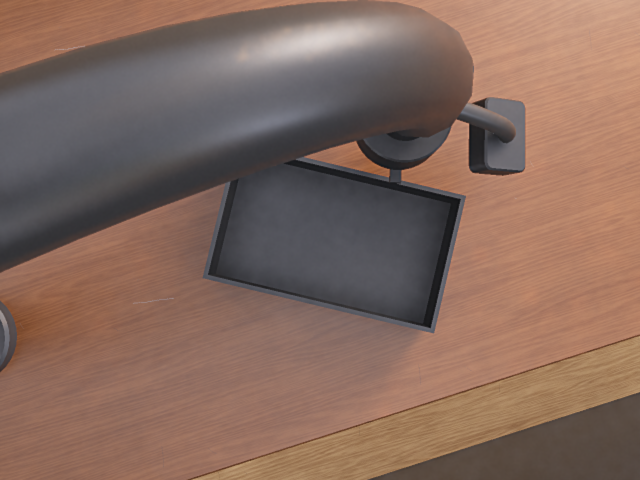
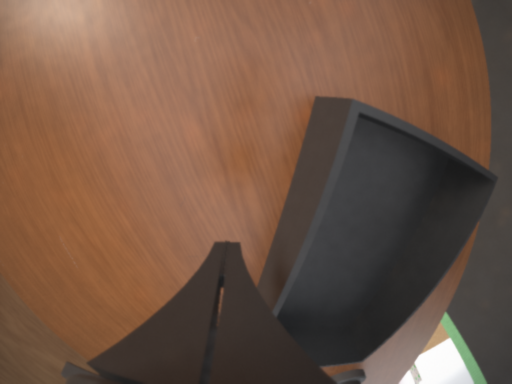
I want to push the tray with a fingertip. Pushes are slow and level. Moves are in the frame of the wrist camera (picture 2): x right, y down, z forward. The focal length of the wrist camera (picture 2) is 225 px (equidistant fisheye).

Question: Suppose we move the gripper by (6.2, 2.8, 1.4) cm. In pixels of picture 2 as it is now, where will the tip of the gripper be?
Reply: (336, 284)

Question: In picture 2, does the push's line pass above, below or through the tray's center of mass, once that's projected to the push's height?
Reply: Through it

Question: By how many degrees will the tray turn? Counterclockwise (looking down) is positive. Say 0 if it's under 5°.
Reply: 0

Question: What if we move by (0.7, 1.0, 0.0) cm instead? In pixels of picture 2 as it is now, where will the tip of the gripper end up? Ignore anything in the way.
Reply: (241, 266)

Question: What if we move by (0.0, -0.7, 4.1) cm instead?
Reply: (235, 222)
